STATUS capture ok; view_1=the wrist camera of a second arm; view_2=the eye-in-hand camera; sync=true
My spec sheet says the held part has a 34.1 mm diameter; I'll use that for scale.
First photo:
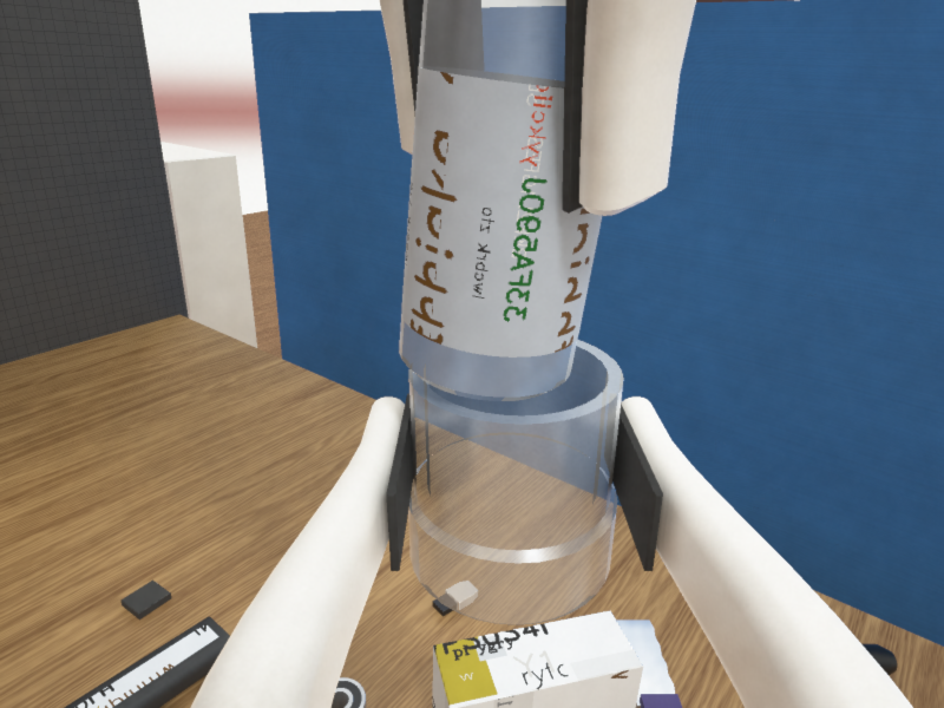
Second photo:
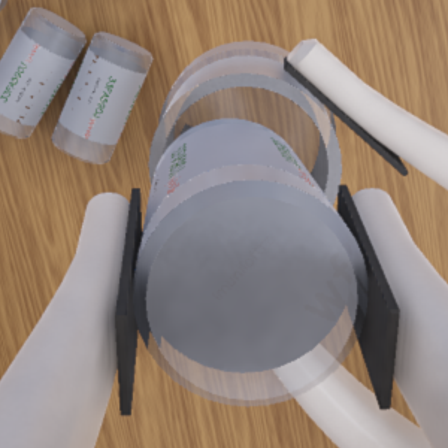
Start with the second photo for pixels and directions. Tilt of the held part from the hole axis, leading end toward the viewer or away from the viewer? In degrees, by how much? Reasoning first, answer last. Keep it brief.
If it were straight, the held part would be seen about 18° from end-on
It's seen about 14° from end-on
Its back end leans 18 - 14 = 4° toward the viewer, so its leading end points away from the viewer
Final answer: 4° away
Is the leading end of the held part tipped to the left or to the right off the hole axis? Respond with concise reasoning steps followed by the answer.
Leading end at (228, 193)
50 mm back along its center line: (244, 265)
If it were straight, that would be at (217, 287)
The difference has a component of 24.7 px to the right
At about 6.23 px/mm, that's 24.7 / 6.23 = 4.0 mm
Its back end leans asin(4.0 / 50) = 5° that way, so its leading end points to the left
Final answer: left
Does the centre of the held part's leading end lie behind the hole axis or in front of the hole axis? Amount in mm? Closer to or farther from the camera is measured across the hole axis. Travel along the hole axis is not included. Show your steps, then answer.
The second photo: leading end at (228, 193), hole at (244, 168)
The first photo: leading end at (484, 363), hole at (515, 369)
Let g be the gap along the axis, d the offset away from the second photo's camera, and s the offset to the right in the second photo
s ≈ -3.0 mm
In the second photo it looks 5.7 mm out along the axis: 0.27 g + 0.96 d + 0.03 s = 5.7
In the first photo it looks 1.1 mm out along the axis: 0.9 g - 0.29 d - 0.33 s = 1.1
Solving: g = 1.9 mm, d = 5.5 mm
Final answer: 5.5 mm behind
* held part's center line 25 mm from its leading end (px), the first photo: (500, 240)
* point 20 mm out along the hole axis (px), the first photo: (518, 274)
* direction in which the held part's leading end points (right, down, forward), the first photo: [-0.11, 0.90, 0.43]
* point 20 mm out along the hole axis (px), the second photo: (243, 196)
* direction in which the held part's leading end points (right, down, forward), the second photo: [-0.03, -0.14, 0.99]
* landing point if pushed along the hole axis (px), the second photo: (228, 191)
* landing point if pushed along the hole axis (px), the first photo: (484, 371)
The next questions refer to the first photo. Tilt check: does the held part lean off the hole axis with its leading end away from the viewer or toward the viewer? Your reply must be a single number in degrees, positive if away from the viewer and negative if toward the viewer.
1
